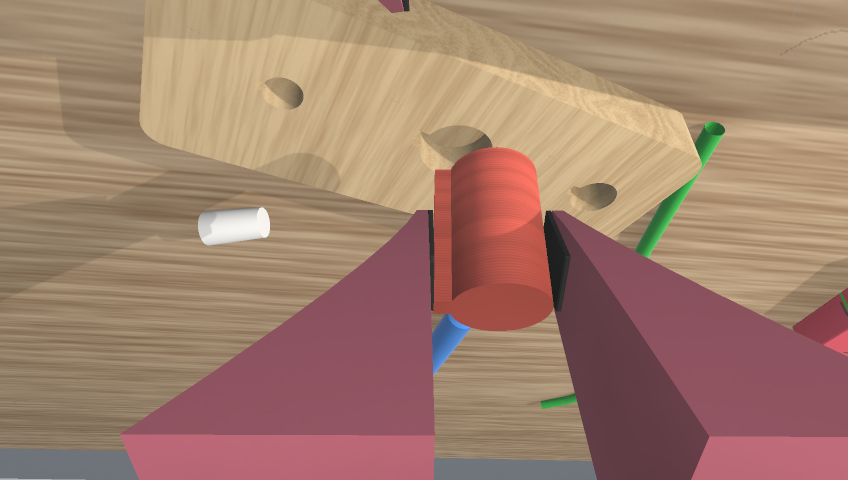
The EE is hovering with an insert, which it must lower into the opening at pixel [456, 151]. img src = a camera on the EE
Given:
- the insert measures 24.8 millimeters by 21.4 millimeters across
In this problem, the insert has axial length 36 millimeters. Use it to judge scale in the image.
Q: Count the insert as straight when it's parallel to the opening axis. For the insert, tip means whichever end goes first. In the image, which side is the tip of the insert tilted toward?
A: Right

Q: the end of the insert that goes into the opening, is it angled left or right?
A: right

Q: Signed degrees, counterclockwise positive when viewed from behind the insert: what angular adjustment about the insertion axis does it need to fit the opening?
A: -25

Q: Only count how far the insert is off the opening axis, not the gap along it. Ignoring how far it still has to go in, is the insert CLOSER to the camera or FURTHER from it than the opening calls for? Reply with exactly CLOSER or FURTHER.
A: CLOSER

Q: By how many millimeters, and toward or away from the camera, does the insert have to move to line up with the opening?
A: 18.9 mm away from the camera.

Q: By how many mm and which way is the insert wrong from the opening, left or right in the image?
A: 9.1 mm right
